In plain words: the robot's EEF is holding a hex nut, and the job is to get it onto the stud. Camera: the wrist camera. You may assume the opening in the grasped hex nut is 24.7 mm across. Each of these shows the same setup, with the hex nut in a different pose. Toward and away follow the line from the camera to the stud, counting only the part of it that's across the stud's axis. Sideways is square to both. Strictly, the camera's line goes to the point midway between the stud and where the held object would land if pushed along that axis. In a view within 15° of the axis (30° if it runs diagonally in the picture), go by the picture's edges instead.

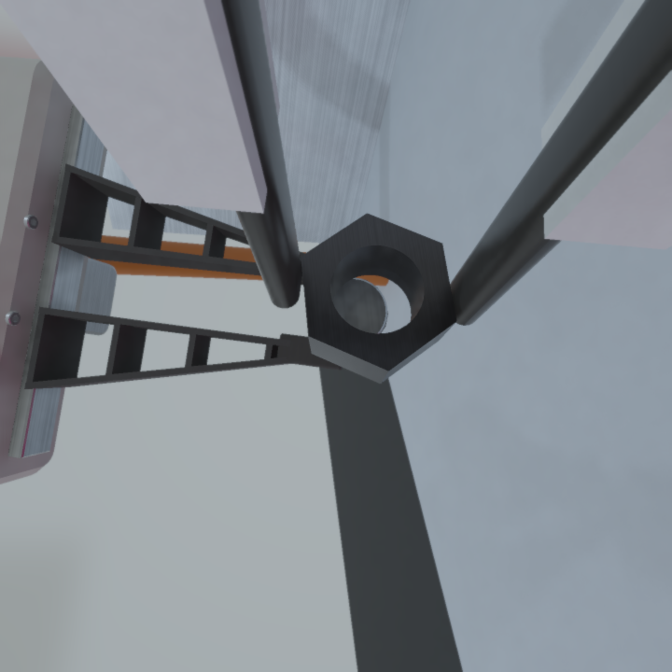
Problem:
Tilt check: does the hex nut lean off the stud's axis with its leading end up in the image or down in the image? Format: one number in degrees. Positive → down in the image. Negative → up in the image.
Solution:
10
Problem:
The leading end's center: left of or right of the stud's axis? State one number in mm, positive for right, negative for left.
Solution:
5.5
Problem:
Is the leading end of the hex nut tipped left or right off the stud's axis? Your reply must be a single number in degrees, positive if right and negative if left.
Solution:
-2
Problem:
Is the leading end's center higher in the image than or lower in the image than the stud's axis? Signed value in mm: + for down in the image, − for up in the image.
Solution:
1.7
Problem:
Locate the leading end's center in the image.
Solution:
(370, 312)
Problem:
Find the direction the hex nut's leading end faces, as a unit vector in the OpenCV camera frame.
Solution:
[-0.01, 0.26, 0.97]

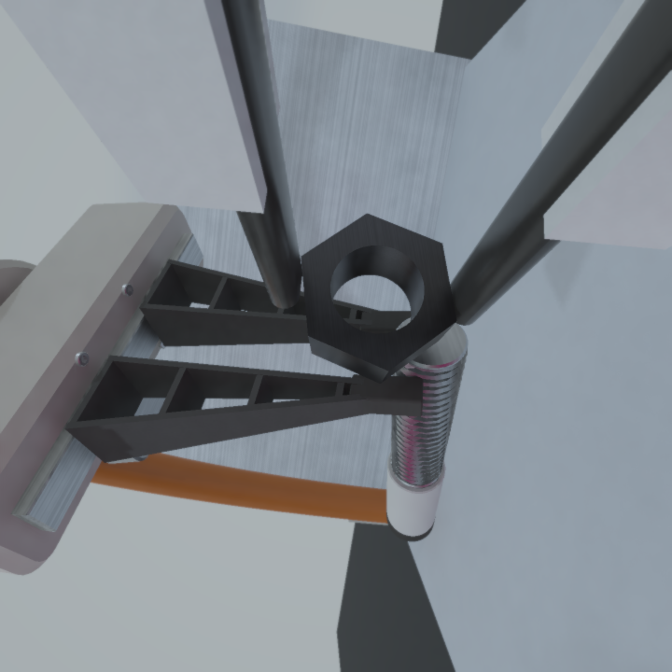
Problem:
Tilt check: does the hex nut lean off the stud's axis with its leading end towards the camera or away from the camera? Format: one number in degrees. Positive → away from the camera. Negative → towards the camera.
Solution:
26
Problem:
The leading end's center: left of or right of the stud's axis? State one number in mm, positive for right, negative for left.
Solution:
-18.8
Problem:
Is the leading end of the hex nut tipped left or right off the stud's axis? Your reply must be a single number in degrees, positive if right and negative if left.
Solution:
-8
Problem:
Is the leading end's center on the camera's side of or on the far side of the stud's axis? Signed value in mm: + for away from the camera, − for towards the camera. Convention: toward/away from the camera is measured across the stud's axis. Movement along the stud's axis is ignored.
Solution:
0.5
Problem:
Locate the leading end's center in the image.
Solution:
(370, 312)
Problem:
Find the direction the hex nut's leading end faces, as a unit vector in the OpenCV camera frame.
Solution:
[-0.01, 0.26, 0.97]

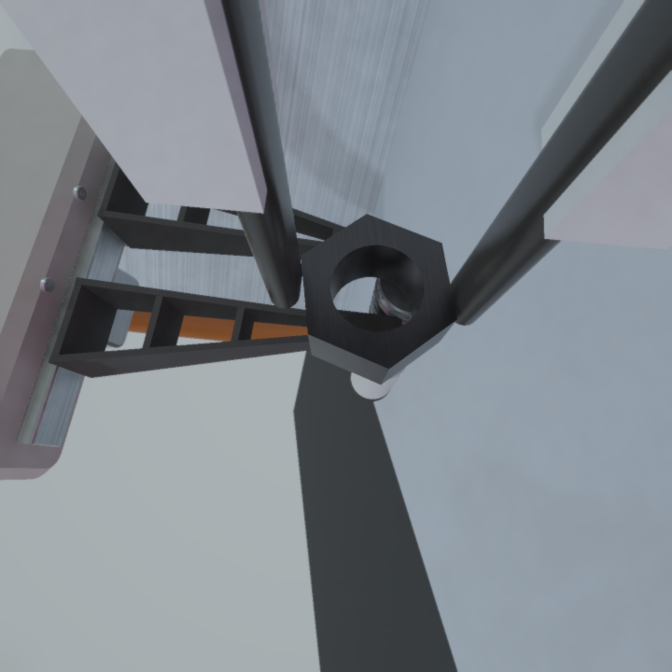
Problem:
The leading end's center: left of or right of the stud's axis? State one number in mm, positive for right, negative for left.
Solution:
-9.2
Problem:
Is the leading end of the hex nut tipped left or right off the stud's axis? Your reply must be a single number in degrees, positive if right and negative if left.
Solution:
0
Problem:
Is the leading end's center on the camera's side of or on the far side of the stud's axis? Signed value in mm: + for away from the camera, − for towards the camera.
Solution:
-15.9
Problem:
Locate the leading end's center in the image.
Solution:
(371, 314)
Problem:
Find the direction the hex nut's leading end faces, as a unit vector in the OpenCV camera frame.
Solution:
[0.00, 0.30, 0.95]

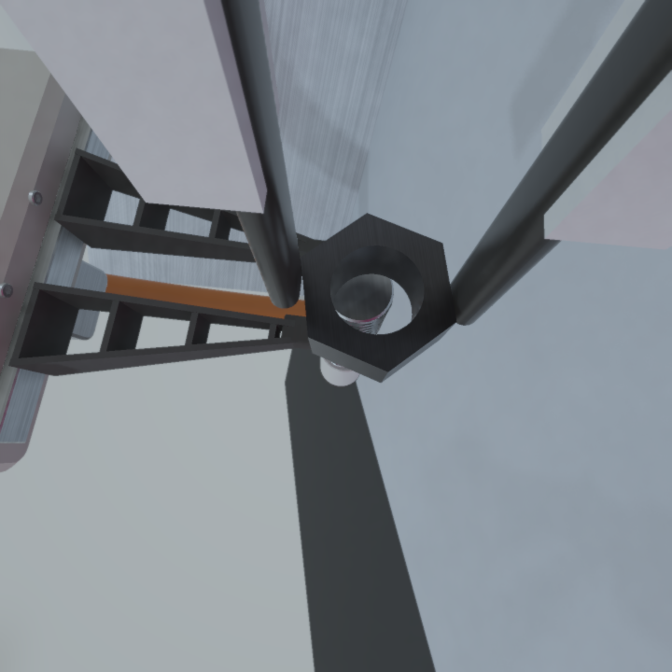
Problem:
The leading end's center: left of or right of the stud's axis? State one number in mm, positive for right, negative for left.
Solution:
5.7
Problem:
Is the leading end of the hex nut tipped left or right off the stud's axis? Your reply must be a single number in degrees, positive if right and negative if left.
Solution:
2
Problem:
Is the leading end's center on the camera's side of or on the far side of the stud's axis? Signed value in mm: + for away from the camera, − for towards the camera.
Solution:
-9.4
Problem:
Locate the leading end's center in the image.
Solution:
(371, 311)
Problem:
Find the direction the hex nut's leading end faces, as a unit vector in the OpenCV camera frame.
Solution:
[0.01, 0.24, 0.97]

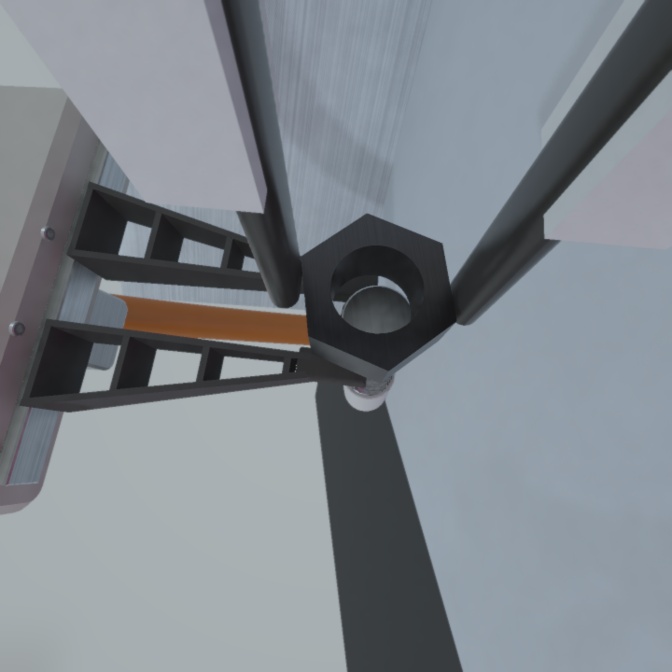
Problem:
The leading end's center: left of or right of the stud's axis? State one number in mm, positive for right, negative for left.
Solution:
-2.5
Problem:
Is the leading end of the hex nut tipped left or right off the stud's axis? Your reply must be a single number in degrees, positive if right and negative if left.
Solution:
-3
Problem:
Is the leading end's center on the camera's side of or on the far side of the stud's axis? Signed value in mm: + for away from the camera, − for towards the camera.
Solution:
1.1
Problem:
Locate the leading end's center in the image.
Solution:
(370, 312)
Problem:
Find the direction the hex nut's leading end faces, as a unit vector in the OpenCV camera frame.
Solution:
[-0.01, 0.26, 0.97]

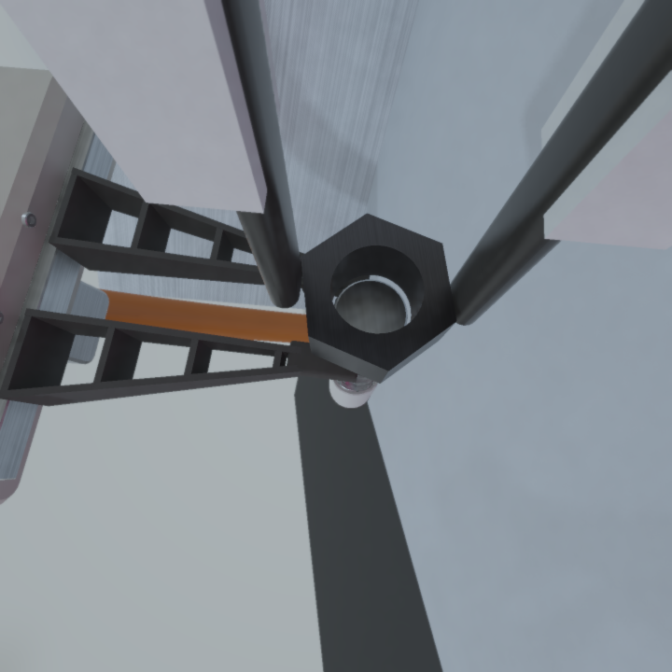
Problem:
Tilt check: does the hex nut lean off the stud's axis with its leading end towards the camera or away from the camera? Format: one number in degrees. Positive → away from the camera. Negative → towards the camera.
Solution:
0
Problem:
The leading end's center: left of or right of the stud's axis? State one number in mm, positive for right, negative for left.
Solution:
-0.1
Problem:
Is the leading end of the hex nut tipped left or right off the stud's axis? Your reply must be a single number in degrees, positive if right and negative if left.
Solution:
0
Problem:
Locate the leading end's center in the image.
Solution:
(370, 312)
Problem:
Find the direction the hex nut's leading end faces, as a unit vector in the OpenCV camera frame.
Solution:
[-0.01, 0.26, 0.97]

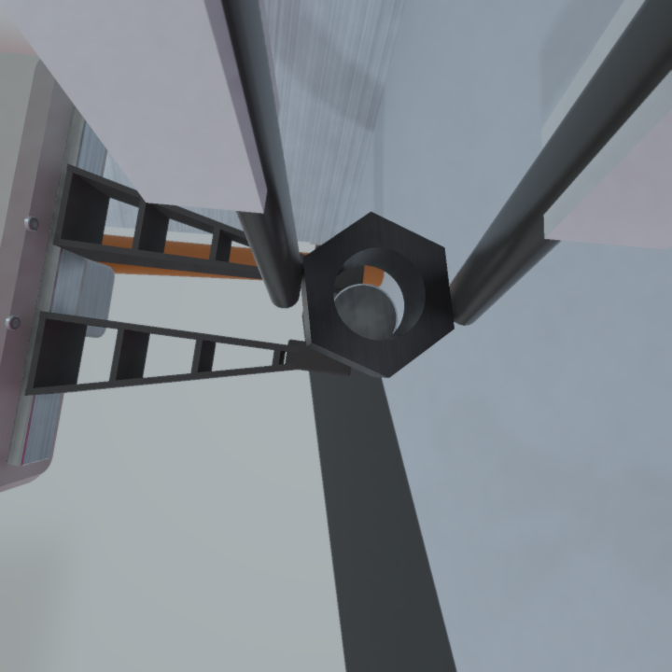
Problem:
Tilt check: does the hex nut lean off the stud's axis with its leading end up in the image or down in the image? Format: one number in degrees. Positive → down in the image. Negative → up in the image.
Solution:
0
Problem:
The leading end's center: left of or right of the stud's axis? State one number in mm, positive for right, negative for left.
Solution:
0.3
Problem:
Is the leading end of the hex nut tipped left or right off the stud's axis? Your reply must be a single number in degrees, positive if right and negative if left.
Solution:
-8
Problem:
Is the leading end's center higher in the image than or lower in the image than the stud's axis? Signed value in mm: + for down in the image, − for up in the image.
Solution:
-3.0
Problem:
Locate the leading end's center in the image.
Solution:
(365, 305)
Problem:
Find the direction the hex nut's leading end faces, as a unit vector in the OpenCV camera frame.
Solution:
[-0.13, 0.08, 0.99]
